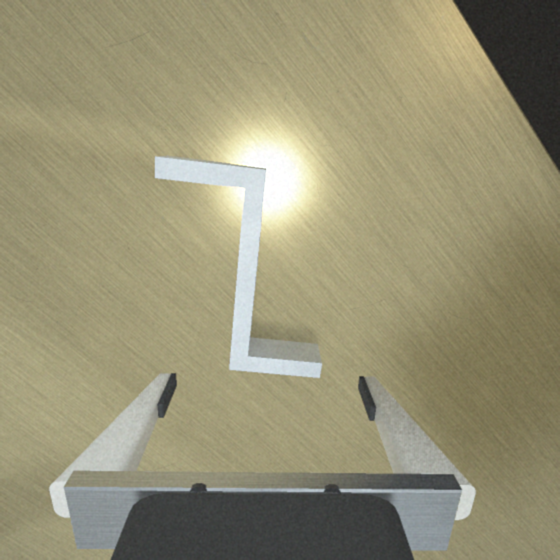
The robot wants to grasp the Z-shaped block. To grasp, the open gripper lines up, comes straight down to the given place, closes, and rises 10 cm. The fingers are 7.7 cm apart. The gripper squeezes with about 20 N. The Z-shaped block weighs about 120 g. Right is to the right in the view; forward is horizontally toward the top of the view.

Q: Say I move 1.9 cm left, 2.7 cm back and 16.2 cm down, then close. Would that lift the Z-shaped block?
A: Yes.
